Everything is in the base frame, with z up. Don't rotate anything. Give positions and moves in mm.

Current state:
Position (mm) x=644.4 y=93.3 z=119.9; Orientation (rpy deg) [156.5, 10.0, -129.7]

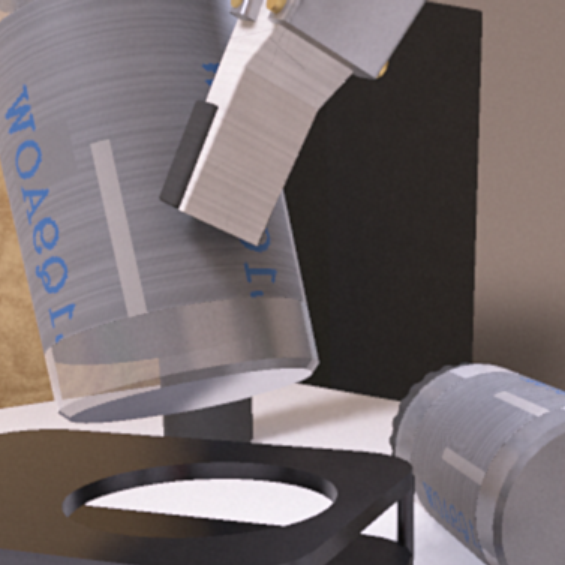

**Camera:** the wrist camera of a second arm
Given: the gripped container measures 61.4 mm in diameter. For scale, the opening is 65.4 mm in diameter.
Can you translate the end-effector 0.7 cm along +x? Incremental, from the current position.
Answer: x=7.0 y=0.0 z=0.0
